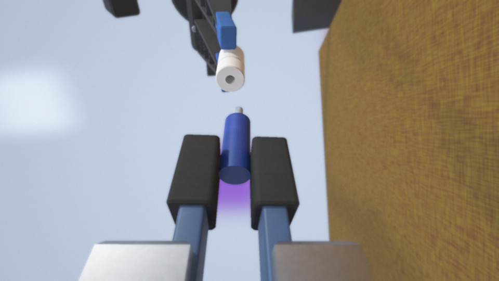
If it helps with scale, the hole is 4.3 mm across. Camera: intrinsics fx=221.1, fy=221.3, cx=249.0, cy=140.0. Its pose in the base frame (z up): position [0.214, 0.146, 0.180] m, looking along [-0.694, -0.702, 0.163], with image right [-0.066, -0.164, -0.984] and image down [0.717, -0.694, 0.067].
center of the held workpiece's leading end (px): (238, 110)
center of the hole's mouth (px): (230, 79)
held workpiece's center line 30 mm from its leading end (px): (234, 173)
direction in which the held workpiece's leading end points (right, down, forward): [0.00, -0.71, 0.71]
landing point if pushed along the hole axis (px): (239, 83)

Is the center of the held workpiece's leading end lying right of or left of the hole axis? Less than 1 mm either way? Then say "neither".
right

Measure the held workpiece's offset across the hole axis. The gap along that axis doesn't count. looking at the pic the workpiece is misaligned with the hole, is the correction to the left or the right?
to the left

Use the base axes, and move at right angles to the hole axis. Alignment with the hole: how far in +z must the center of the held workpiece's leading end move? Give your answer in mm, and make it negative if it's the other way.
3

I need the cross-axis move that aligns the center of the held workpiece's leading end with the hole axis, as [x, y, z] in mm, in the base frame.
[0.3, 2.4, 3.5]

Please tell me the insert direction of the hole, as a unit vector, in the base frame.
[-1.00, 0.00, 0.09]

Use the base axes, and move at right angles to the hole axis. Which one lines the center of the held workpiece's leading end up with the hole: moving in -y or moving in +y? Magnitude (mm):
+y, 2 mm

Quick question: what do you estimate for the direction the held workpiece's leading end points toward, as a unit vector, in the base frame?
[-1.00, 0.00, 0.07]
